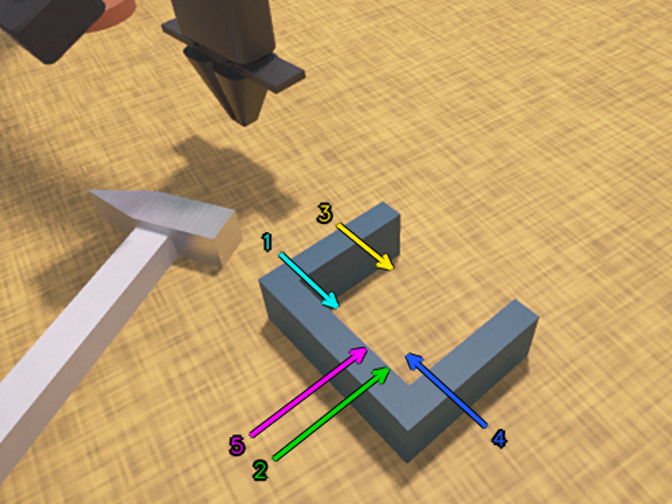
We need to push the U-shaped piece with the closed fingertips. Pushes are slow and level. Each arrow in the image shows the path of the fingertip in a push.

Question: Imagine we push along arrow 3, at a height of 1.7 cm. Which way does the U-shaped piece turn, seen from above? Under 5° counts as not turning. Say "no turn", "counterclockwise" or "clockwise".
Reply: clockwise
